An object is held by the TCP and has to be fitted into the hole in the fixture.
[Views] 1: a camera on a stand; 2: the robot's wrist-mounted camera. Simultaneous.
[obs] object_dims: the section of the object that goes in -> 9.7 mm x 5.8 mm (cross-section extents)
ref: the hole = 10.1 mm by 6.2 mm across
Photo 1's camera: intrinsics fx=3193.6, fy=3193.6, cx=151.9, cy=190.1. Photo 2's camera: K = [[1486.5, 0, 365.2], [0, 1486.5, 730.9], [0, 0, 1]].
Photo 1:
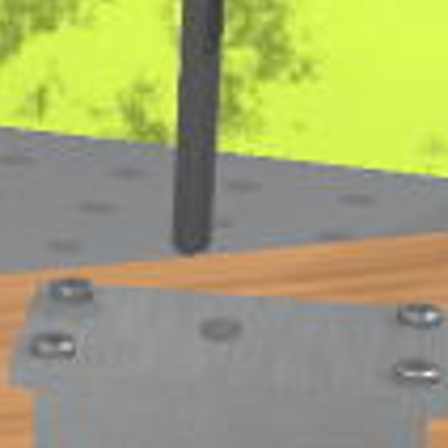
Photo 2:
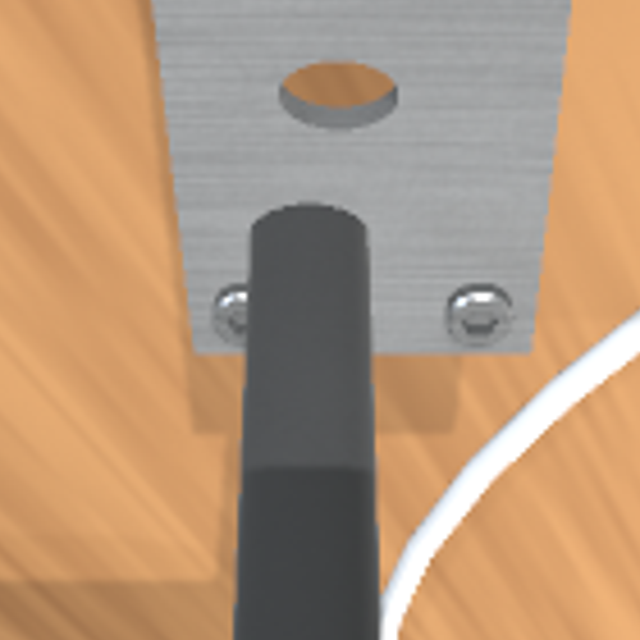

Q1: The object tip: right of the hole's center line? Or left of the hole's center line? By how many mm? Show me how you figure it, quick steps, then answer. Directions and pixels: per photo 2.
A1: Tip at (309, 231), hole at (338, 96)
Gap along the axis ≈ 11.6 mm
Pushed straight in, it lands at (312, 147)
Its miss has a component of 24.9 px left
Scale that way ≈ 11.78 px/mm
Offset = 24.9 / 11.78 = 2.1 mm
Answer: Left, 2.1 mm

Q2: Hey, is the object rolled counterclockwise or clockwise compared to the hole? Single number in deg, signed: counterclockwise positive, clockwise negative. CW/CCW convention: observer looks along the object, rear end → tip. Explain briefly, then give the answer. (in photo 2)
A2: Across its tip, its midline runs from (256, 231) to (361, 230)
Matched to the hole, that would run from (256, 231) to (361, 230)
So it's rolled about 0°
Answer: 0

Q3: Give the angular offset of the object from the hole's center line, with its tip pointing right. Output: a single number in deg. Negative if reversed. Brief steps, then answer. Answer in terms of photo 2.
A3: Tip at (309, 231)
30 mm back along its center line: (308, 496)
If it were straight, that would be at (299, 496)
The difference has a component of 8.2 px right
At about 14.3 px/mm, that's 8.2 / 14.3 = 0.6 mm
Its rear end leans asin(0.6 / 30) = 1° that way, so its tip points left
Answer: -1

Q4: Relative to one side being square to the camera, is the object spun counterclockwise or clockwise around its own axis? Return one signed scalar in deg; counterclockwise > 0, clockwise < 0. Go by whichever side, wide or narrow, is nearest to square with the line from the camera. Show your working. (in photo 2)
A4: Across its tip, its midline runs from (256, 231) to (361, 230)
Square to the camera, that would run from (256, 230) to (361, 232)
So it's rolled about 2° counterclockwise
Answer: 2

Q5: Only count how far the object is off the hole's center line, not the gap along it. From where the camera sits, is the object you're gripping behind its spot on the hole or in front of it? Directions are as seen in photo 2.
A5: Behind

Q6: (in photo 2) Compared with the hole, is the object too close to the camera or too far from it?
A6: Too far

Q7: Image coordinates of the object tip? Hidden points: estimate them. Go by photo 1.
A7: (191, 244)

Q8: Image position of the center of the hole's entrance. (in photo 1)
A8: (220, 329)

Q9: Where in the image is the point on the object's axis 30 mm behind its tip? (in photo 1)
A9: (201, 39)

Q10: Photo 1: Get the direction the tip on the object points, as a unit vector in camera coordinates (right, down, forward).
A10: [-0.04, 0.94, 0.33]

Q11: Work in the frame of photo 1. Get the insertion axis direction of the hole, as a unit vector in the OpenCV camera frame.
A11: [-0.04, 0.95, 0.32]

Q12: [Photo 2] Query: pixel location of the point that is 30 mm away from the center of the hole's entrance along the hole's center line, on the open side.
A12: (334, 332)

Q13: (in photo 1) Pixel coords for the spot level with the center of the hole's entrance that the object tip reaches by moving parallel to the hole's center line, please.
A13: (187, 321)

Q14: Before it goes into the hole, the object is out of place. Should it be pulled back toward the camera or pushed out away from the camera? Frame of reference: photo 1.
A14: Pulled back

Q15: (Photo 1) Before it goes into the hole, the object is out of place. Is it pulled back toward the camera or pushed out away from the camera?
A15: Pushed out

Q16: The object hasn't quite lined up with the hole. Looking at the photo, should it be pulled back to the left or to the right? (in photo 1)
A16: It should be pulled back to the right.

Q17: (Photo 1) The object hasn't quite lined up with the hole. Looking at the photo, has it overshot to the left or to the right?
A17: It has overshot to the left.
